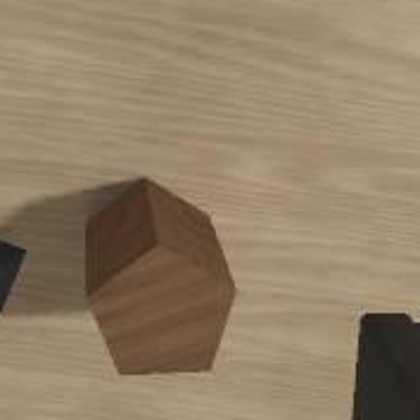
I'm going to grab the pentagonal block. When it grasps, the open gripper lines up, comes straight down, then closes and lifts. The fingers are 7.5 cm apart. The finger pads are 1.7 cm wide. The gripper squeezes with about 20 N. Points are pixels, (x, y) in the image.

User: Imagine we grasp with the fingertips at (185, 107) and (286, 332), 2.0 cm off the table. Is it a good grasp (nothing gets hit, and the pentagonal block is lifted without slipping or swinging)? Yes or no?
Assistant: No
